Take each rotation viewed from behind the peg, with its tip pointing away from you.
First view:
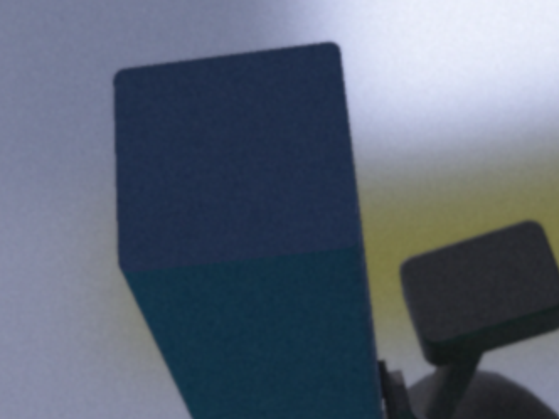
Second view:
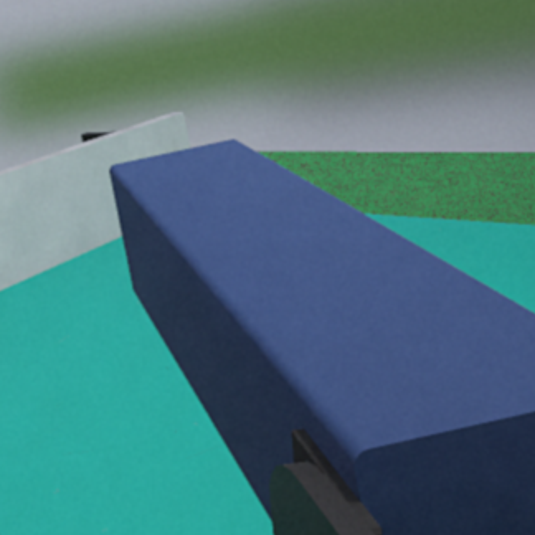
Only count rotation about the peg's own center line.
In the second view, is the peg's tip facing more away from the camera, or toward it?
away
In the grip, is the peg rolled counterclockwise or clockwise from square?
counterclockwise
